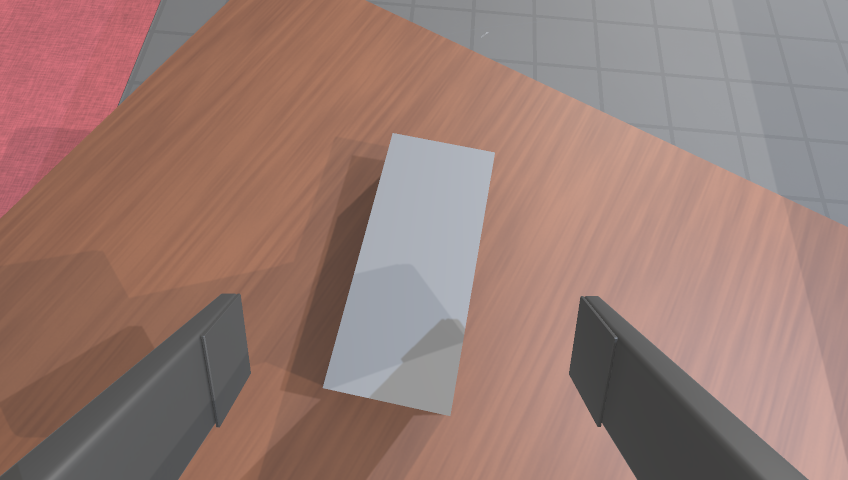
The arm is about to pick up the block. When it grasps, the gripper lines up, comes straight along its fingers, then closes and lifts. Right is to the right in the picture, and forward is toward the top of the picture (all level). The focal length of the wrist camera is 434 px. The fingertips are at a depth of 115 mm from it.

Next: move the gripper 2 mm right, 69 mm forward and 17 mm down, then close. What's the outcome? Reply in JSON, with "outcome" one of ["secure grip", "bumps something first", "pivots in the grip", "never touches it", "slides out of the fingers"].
{"outcome": "never touches it"}
